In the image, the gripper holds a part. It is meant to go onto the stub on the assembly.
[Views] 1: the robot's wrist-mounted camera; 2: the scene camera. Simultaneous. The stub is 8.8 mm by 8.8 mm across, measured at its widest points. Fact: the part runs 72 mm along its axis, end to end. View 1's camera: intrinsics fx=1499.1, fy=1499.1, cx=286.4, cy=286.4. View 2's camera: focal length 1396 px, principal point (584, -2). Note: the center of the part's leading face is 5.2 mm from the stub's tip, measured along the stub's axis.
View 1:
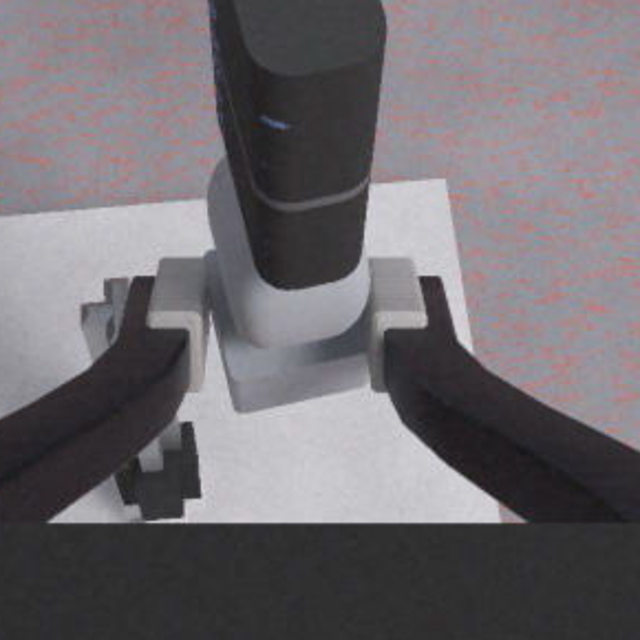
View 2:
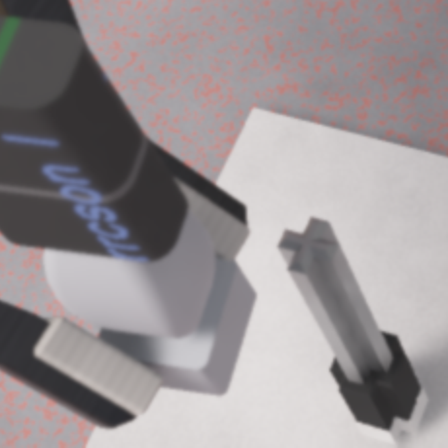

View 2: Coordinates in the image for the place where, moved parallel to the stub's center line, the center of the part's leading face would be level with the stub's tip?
(201, 349)

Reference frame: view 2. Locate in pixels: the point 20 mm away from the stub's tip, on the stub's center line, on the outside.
(275, 180)

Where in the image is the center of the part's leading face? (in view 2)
(190, 335)

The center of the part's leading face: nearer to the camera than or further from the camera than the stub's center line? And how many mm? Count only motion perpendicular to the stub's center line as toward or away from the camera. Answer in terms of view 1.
Nearer, 8.8 mm

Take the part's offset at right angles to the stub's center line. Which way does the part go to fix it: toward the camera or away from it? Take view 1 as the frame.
Away from the camera, 8.8 mm.

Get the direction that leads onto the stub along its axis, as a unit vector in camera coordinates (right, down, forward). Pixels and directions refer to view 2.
[0.05, 0.56, 0.83]

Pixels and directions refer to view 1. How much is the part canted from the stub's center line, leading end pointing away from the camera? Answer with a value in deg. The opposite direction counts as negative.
0

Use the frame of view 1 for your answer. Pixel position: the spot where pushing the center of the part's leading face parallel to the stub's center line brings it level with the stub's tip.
(287, 356)

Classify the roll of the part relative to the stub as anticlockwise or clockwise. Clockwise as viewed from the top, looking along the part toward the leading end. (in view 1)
Anticlockwise

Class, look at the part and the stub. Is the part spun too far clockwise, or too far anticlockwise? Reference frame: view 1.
anticlockwise

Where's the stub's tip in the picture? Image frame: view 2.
(306, 242)

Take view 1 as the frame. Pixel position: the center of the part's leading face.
(287, 338)

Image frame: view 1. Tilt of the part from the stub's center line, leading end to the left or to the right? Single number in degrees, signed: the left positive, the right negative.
0

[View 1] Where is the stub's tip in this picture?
(117, 308)

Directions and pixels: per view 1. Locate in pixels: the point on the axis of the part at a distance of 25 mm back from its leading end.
(287, 242)

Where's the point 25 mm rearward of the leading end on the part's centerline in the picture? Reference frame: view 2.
(131, 261)

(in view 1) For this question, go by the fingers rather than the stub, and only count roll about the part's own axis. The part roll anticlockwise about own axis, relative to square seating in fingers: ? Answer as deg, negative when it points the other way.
+13

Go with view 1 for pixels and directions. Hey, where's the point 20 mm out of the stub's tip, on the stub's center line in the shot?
(97, 231)
